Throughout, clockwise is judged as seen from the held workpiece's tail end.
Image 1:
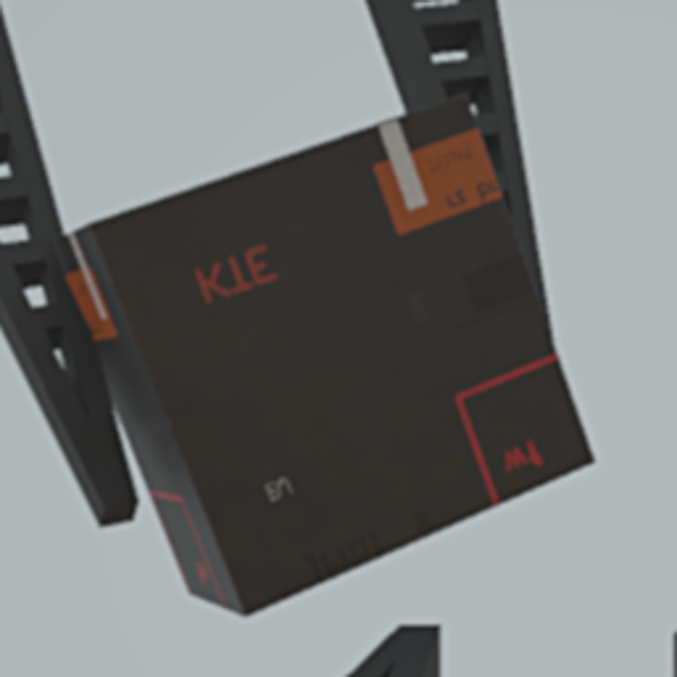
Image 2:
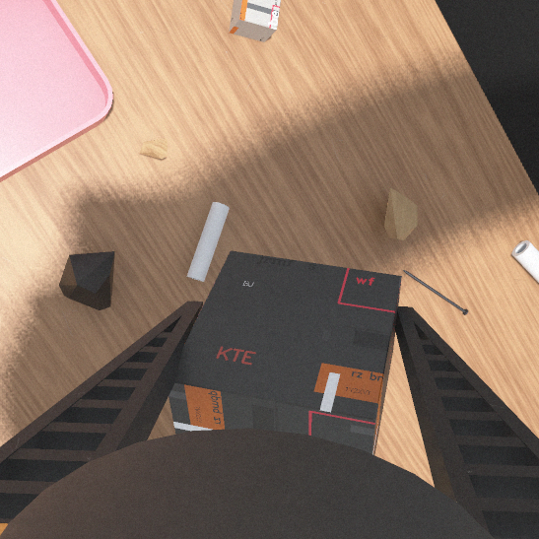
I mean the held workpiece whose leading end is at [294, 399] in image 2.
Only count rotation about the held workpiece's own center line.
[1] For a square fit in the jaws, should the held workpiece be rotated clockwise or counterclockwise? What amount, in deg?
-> counterclockwise, 11°

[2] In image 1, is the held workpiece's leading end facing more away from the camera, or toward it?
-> toward
